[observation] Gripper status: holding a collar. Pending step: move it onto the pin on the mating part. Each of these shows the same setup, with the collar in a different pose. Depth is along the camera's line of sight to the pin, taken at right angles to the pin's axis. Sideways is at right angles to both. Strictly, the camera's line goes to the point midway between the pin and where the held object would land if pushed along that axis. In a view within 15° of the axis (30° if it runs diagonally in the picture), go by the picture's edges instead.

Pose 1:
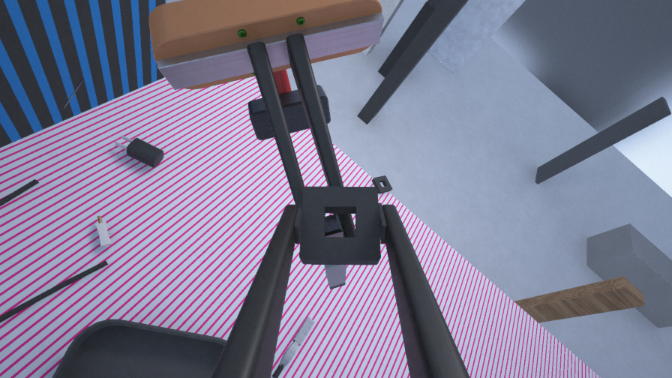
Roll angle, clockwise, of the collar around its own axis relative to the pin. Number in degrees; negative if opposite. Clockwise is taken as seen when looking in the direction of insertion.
17
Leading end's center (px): [340, 227]
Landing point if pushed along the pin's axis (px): [340, 228]

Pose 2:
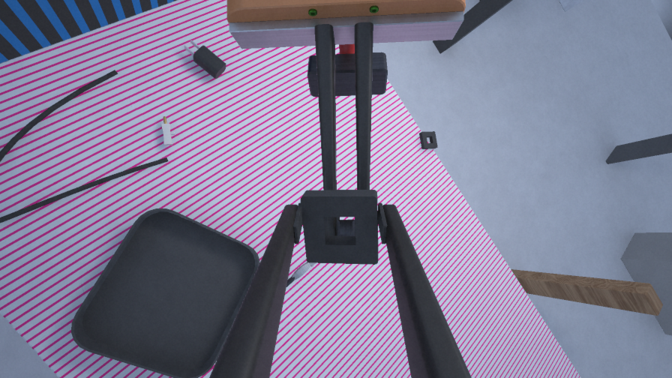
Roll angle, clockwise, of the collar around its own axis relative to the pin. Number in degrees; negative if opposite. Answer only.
0
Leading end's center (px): [342, 222]
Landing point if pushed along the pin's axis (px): [343, 226]

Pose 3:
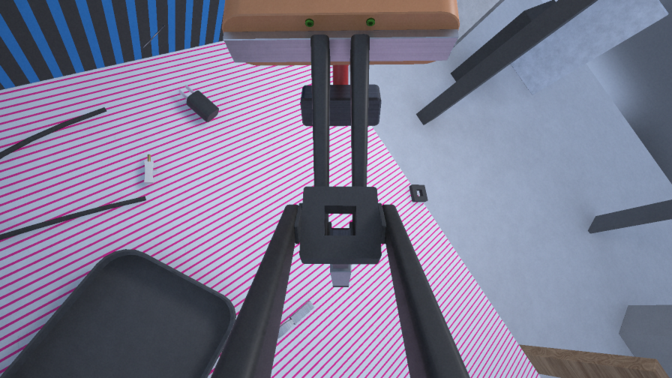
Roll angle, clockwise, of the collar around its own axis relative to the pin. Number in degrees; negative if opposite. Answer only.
0
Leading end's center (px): [340, 227]
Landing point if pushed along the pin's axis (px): [340, 229]

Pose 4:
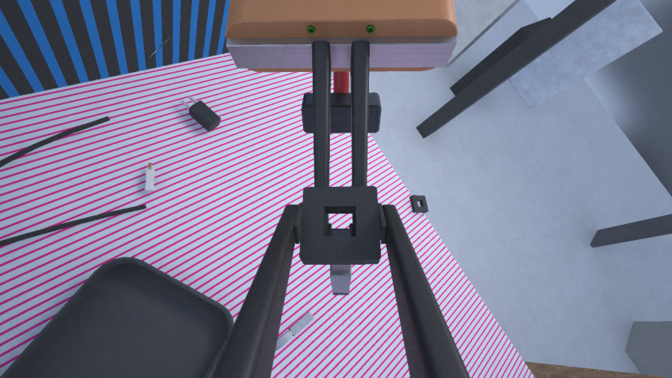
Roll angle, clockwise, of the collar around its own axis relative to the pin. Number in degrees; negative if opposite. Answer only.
0
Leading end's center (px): [340, 227]
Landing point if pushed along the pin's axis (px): [340, 229]

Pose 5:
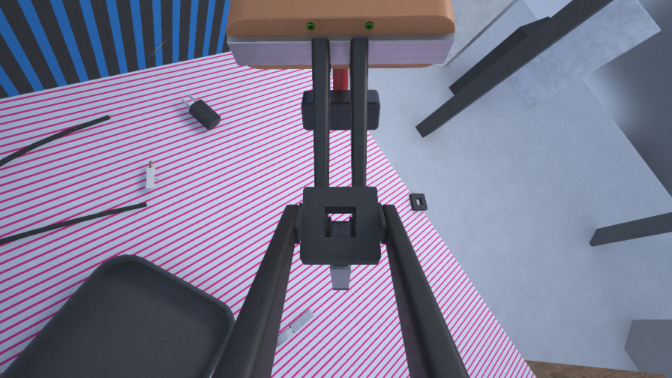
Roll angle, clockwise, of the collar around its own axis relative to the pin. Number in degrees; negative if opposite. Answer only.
0
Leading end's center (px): [340, 227]
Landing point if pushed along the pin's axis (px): [340, 229]

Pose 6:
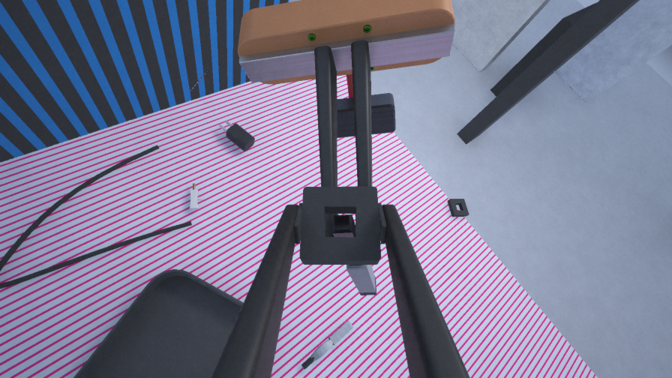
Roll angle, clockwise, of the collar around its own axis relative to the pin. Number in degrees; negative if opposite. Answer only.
0
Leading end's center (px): [340, 227]
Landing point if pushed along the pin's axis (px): [341, 230]
